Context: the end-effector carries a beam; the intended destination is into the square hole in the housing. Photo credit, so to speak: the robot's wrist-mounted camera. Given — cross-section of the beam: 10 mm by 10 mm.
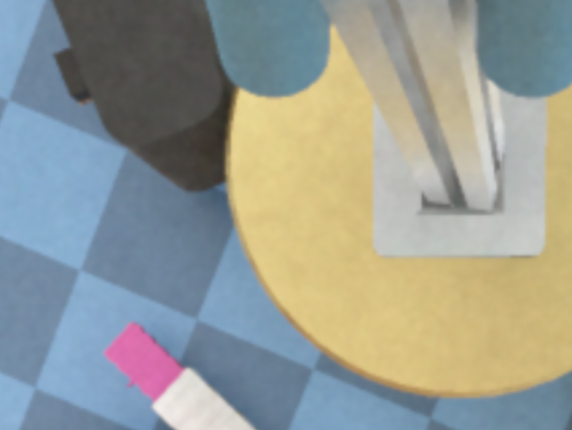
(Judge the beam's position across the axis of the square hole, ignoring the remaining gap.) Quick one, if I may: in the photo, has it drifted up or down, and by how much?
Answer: Down, 0.8 mm
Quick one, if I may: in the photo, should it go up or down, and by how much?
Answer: Up, 0.8 mm
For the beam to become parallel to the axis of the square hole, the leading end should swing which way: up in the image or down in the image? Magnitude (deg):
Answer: 0°
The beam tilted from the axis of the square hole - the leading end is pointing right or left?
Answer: Right
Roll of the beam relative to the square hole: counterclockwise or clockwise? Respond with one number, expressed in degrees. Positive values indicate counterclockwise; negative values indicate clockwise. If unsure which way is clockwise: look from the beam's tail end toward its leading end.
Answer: -10
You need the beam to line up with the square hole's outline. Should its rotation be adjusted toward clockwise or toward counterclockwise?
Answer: It should be adjusted toward counterclockwise.
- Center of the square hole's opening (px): [459, 168]
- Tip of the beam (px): [466, 173]
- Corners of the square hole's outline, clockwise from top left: [421, 130], [497, 129], [496, 207], [421, 207]
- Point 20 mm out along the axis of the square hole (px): [460, 139]
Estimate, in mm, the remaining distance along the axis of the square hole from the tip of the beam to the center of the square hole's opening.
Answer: Hard to tell from nearly end-on: roughly 0 to 17 mm. A look from the side would help.
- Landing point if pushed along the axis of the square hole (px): [465, 173]
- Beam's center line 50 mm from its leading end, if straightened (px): [472, 81]
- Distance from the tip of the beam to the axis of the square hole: 1.3 mm
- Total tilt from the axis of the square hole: 4°
